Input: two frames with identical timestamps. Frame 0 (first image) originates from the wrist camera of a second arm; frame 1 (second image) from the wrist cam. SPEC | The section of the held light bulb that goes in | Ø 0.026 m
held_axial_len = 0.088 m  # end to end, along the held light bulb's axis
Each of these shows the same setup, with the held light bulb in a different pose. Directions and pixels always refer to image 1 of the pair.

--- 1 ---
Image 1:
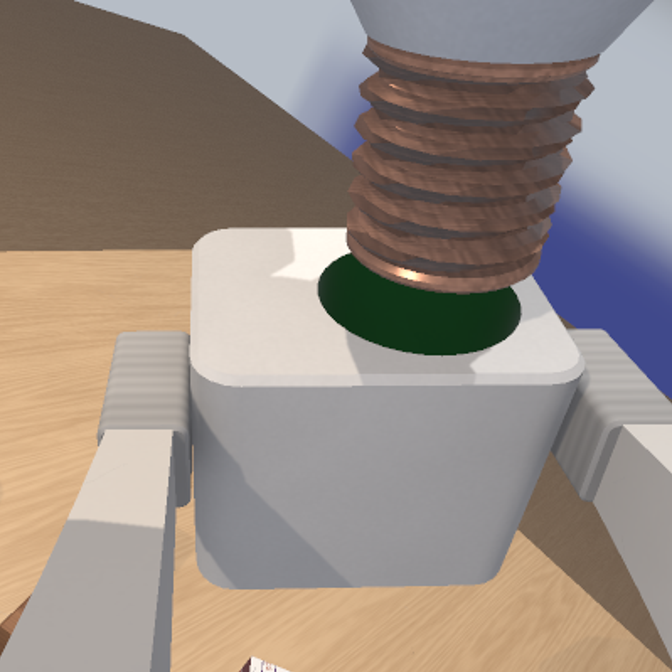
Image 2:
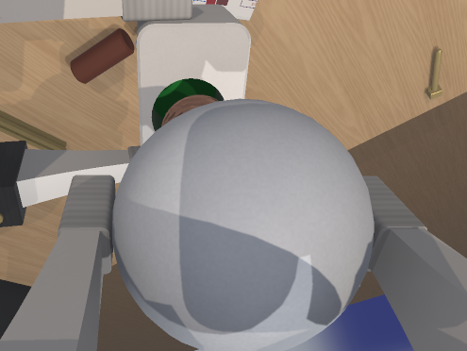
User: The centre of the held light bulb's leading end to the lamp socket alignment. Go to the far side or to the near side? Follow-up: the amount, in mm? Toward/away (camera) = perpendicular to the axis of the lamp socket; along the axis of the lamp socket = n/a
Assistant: Near side, 2.6 mm

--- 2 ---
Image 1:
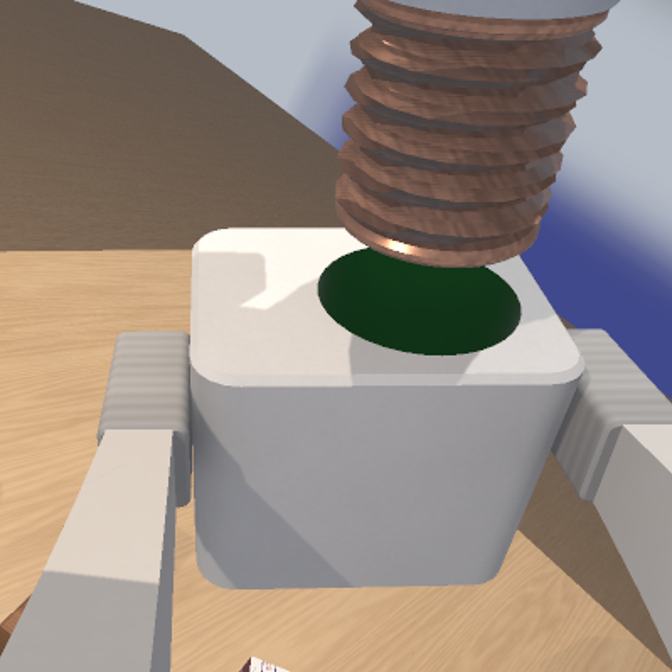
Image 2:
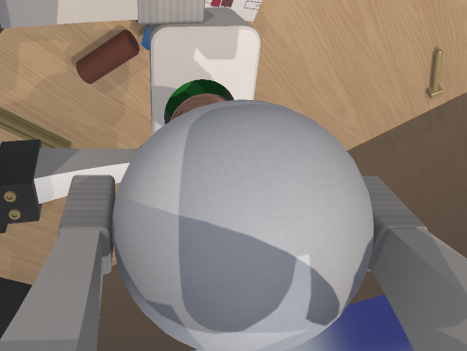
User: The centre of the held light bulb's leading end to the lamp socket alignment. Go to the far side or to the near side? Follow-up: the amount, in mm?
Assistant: 0.0 mm

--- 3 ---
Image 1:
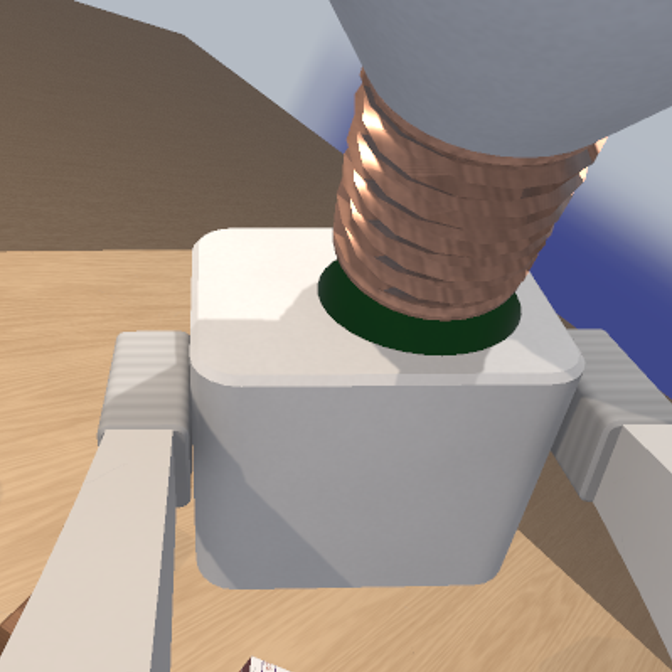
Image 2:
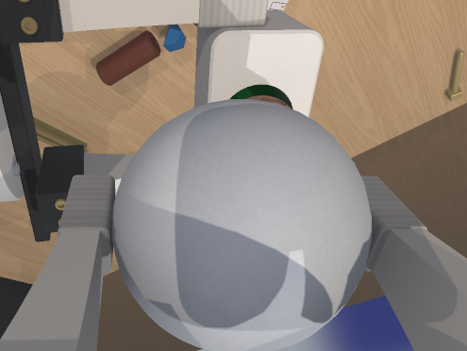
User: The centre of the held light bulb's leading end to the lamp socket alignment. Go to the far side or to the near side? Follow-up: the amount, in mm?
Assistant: 0.0 mm

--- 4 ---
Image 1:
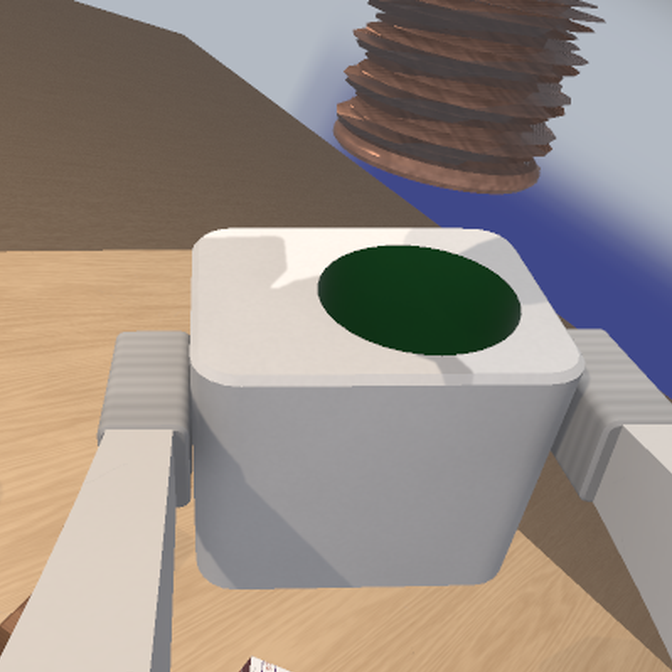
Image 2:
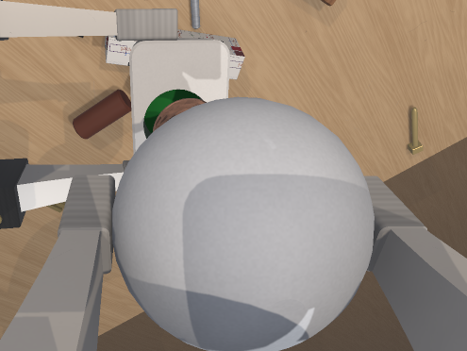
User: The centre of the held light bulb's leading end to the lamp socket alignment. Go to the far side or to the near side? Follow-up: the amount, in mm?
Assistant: Near side, 1.4 mm

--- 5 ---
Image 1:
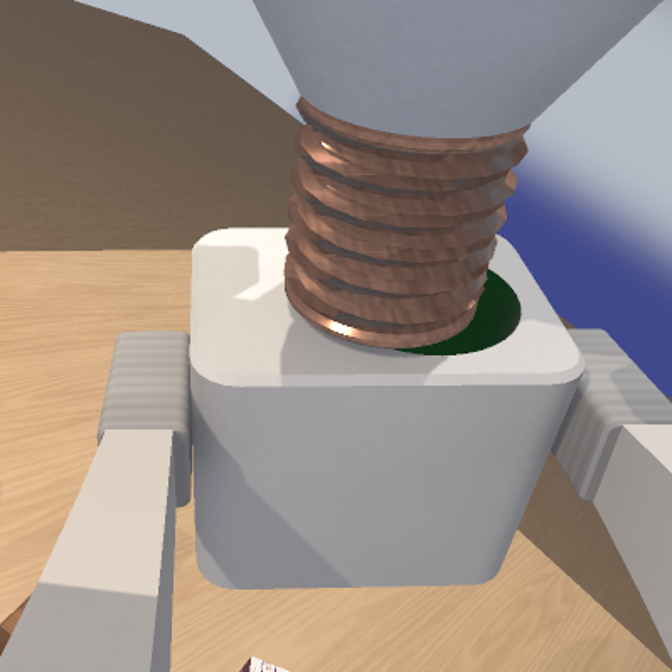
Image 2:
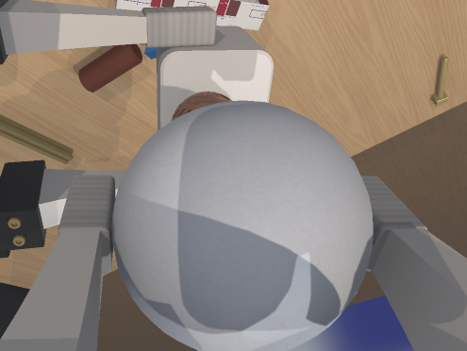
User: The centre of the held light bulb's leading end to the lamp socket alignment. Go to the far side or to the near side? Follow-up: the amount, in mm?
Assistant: Far side, 3.9 mm

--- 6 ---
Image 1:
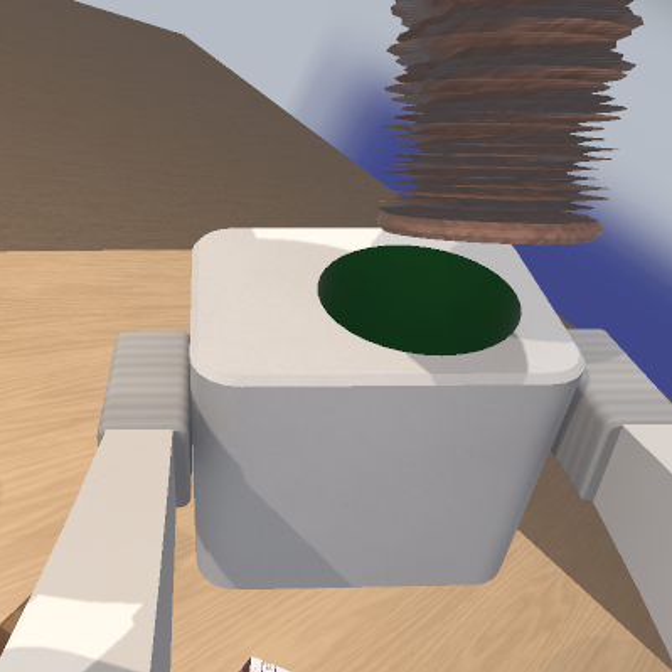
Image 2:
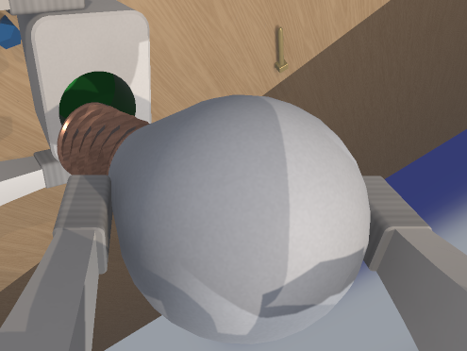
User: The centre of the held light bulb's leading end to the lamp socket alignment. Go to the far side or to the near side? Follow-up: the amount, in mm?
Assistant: Far side, 5.0 mm
